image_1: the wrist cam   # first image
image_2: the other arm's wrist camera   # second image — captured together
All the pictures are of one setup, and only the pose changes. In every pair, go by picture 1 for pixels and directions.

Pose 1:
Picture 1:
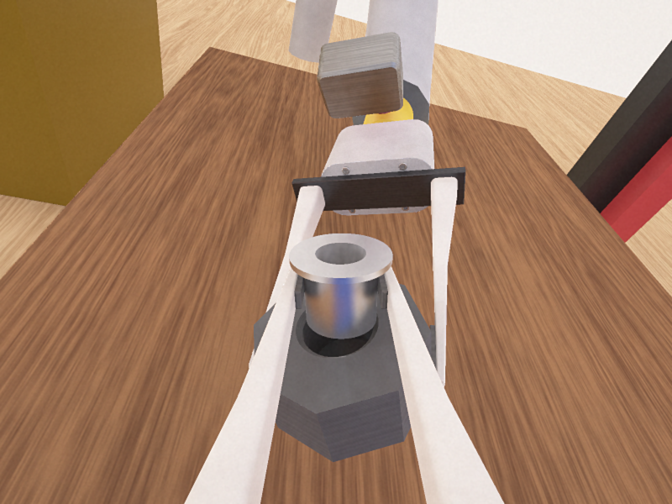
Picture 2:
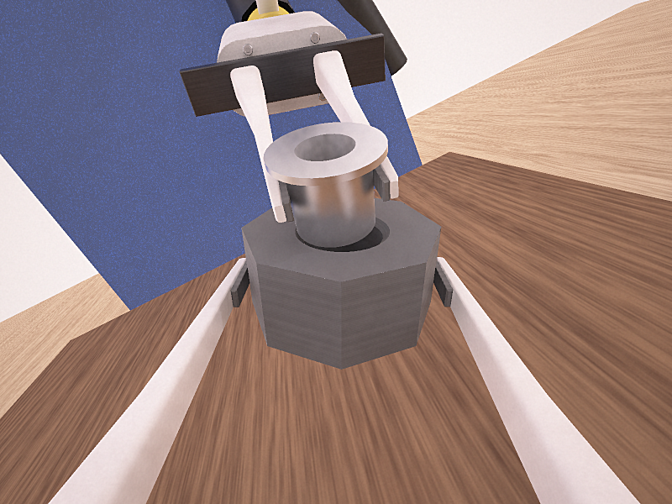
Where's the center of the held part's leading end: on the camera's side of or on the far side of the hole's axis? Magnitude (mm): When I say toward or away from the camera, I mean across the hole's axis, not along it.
far side, 0.1 mm
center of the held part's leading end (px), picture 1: [341, 316]
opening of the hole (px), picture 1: [336, 323]

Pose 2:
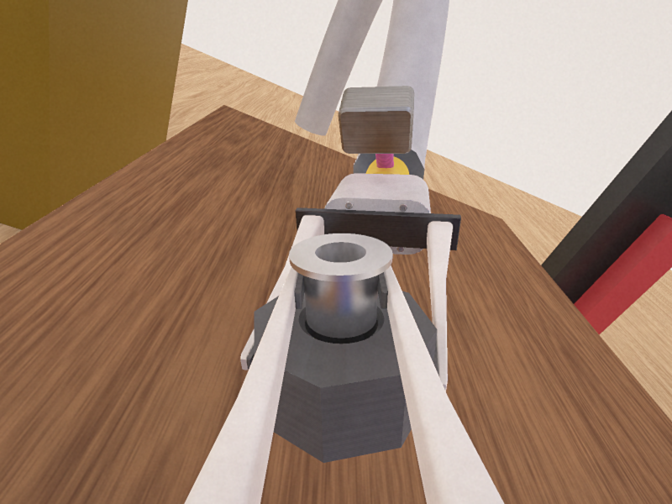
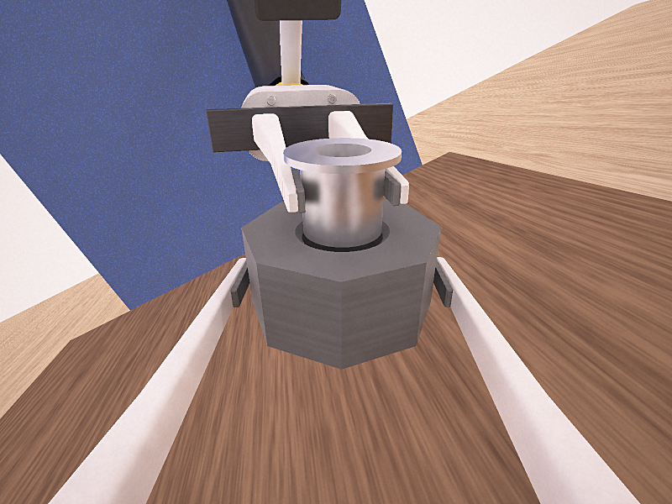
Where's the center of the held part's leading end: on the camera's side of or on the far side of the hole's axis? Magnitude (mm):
far side, 0.1 mm
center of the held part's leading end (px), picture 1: [341, 316]
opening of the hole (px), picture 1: [341, 316]

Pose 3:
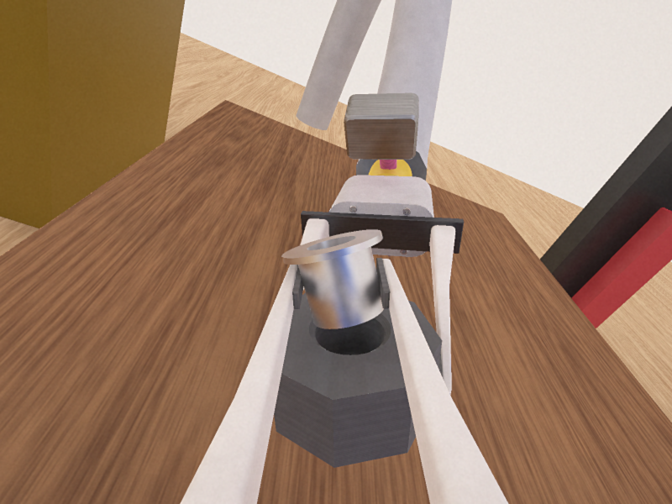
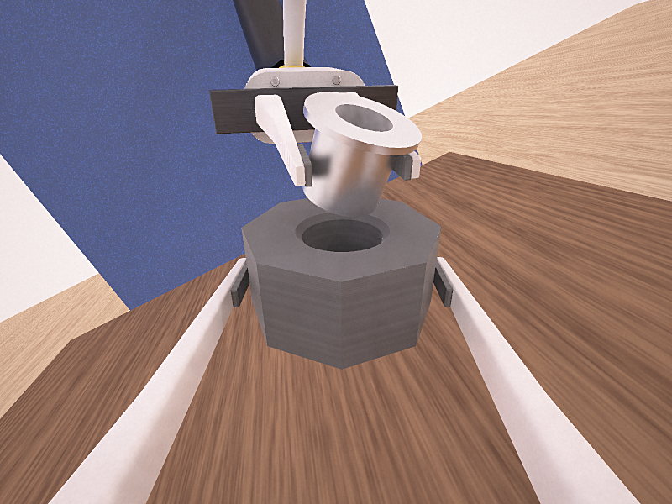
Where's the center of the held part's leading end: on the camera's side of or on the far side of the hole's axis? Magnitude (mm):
camera's side, 5.4 mm
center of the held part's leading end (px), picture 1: [348, 312]
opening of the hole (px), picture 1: [349, 327]

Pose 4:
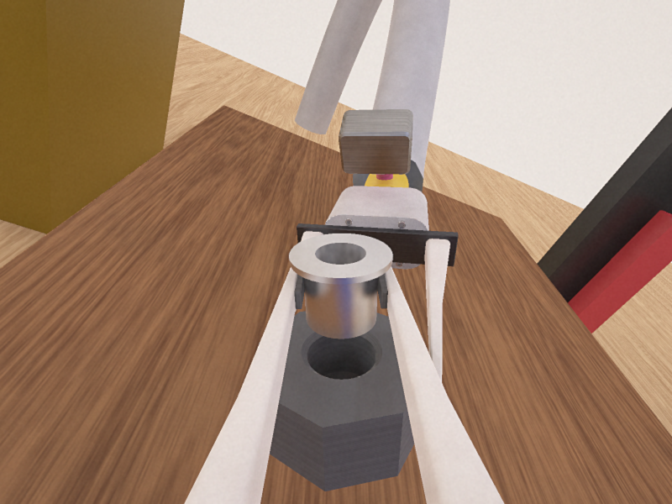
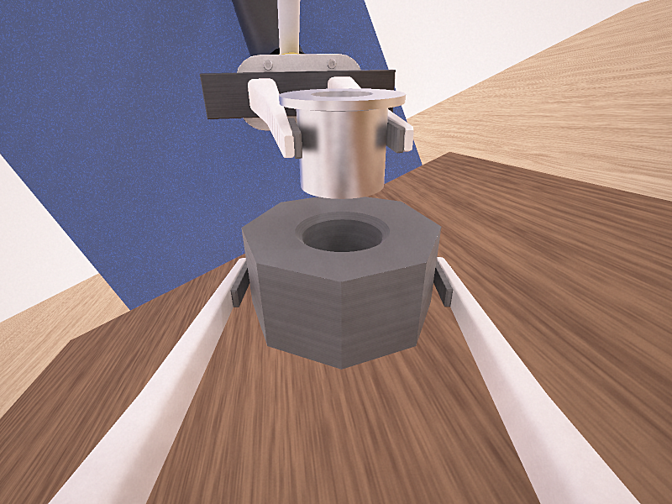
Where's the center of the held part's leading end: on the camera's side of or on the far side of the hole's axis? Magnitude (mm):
0.0 mm
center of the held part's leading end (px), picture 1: [341, 316]
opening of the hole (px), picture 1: [341, 349]

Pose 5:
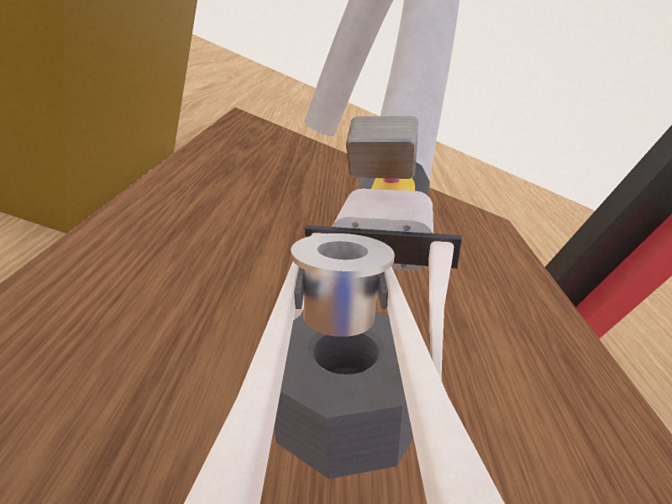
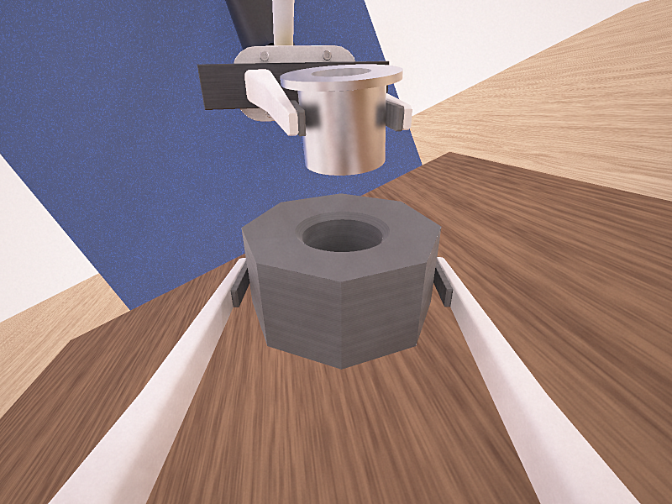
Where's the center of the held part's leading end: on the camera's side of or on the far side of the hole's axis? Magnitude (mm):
camera's side, 7.4 mm
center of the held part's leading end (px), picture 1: [339, 316]
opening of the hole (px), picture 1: [345, 346]
